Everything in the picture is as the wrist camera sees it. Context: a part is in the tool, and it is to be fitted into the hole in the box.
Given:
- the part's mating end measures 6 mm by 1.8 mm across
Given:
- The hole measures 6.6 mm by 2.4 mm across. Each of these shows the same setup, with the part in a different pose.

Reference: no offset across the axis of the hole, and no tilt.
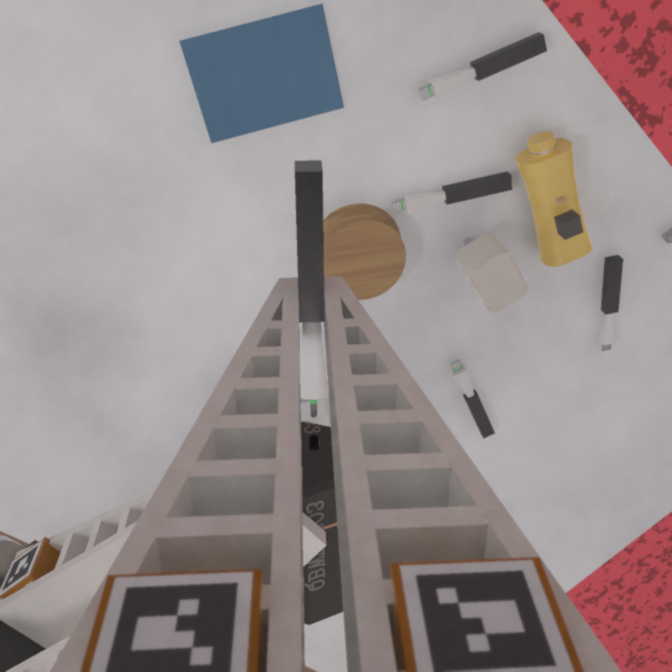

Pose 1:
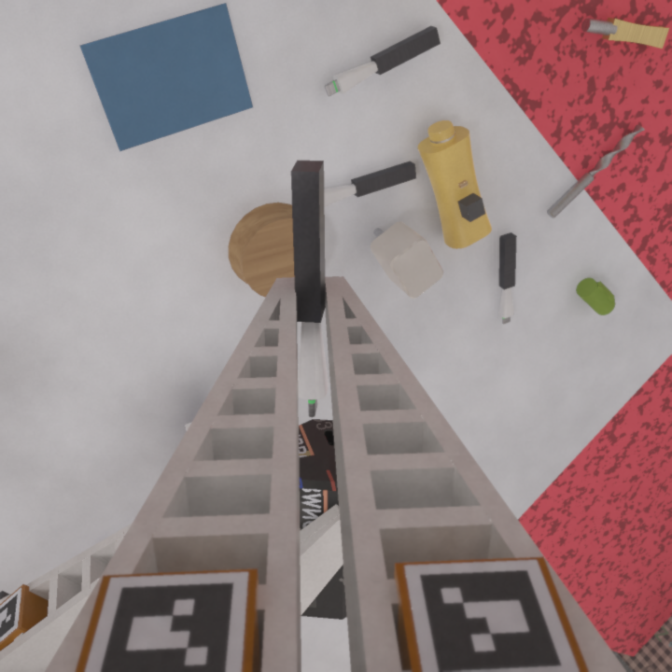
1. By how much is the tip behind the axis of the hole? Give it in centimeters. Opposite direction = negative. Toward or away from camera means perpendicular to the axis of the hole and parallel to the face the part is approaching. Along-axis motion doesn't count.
-0.09
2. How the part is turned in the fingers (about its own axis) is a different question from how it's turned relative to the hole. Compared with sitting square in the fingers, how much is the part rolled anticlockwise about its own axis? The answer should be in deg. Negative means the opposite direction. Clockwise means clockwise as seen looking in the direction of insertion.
-9
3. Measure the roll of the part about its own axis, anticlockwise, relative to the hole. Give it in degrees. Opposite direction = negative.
-23
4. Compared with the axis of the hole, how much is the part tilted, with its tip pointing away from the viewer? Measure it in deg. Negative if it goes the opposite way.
0
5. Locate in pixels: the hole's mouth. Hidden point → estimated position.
(331, 437)
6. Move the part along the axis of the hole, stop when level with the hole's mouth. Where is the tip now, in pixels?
(313, 439)
